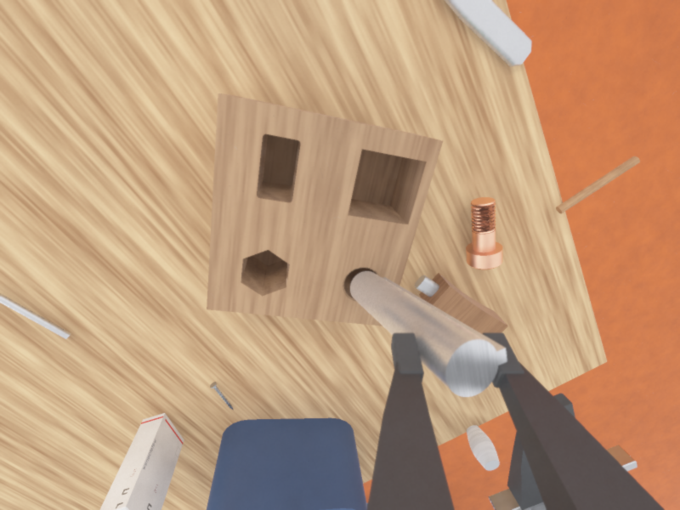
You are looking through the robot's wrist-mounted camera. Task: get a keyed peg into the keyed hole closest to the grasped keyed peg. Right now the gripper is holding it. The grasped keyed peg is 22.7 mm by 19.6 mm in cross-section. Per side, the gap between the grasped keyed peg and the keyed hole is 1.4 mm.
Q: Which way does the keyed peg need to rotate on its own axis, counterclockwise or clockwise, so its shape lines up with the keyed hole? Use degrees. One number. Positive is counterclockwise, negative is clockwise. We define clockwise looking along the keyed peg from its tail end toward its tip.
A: -21.8
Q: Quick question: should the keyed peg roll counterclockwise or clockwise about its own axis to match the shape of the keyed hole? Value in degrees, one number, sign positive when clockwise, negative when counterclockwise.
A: 21.8
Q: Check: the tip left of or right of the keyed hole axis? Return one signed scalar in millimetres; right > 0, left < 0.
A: 1.5
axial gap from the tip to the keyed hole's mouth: 5.6 mm
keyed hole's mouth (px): (362, 284)
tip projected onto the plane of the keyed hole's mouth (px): (364, 282)
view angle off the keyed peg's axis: 25.5°
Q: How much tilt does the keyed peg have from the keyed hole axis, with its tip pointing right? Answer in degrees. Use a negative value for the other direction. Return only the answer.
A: -13.0
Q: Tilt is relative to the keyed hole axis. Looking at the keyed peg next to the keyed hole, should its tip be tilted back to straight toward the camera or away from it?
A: Its tip should be tilted back toward the camera.
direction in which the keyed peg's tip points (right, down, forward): [-0.27, -0.17, 0.95]
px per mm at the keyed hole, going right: 1.6
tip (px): (365, 287)
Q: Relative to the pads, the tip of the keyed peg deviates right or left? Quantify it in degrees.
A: 15.8° left
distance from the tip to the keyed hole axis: 1.8 mm
